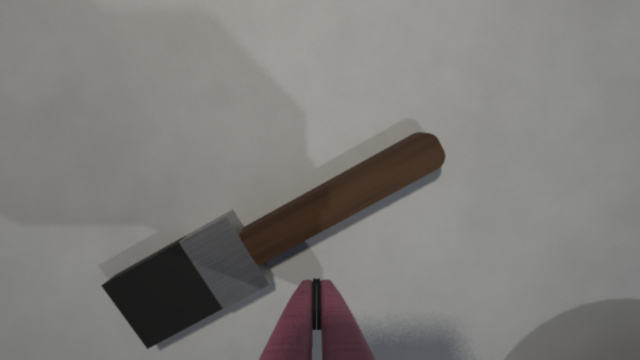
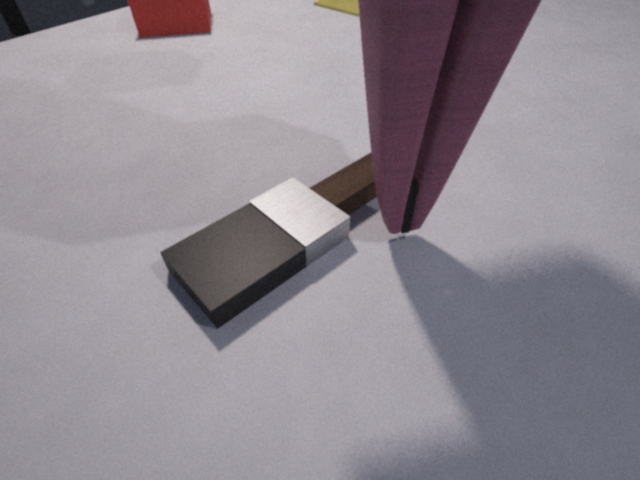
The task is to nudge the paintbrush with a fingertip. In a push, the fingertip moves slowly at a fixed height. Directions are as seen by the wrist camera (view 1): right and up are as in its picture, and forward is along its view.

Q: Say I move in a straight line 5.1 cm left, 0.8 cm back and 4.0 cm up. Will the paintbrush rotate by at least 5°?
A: Yes.

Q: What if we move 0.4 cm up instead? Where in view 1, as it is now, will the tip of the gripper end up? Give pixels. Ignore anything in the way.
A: (316, 279)
